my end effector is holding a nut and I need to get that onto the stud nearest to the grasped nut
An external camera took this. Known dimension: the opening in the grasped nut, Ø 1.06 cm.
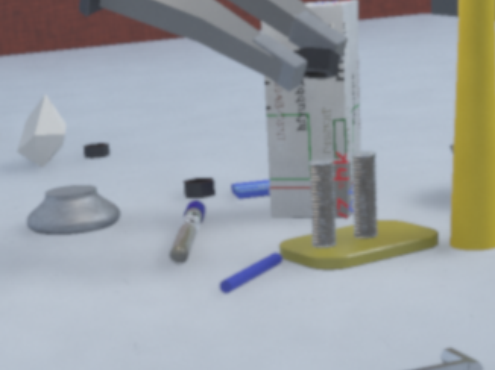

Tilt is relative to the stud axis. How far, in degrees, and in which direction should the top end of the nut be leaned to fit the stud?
9° to the left

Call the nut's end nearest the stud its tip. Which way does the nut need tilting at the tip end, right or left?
Right

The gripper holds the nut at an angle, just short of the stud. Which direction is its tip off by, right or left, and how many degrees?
Left, 9 degrees

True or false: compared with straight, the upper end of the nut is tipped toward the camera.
False

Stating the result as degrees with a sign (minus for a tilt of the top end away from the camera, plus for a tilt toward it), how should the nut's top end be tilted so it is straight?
+19°

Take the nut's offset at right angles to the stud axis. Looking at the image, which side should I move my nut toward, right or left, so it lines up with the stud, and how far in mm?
Right, 1.8 mm

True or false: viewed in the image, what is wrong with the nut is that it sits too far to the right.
False
